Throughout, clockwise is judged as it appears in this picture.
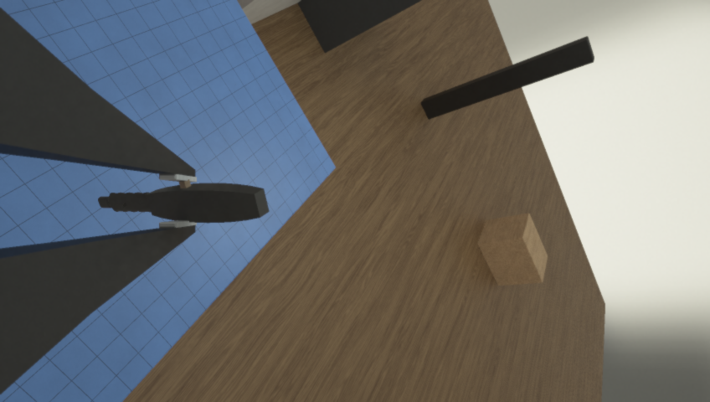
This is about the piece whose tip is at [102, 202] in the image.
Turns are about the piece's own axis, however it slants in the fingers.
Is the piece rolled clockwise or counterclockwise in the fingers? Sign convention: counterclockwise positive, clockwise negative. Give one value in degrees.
21
